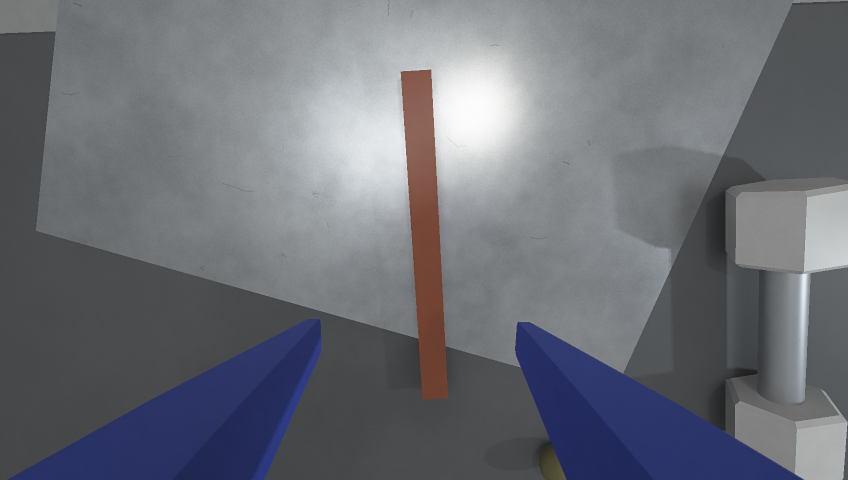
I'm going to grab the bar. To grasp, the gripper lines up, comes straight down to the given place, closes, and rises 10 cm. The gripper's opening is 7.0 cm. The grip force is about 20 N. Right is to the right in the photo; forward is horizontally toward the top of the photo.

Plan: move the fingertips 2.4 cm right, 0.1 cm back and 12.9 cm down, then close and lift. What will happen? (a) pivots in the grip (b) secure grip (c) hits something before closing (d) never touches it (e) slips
b
